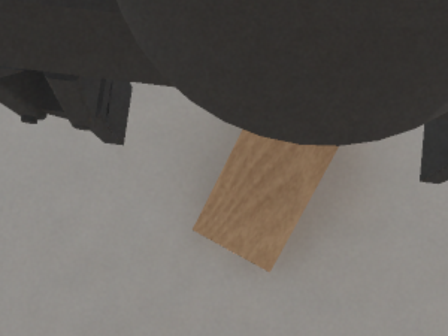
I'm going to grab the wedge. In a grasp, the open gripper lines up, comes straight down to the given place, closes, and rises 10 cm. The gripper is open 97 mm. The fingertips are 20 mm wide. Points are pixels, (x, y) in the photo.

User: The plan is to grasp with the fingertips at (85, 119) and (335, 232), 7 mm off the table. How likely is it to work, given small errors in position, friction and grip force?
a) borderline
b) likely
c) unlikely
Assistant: a
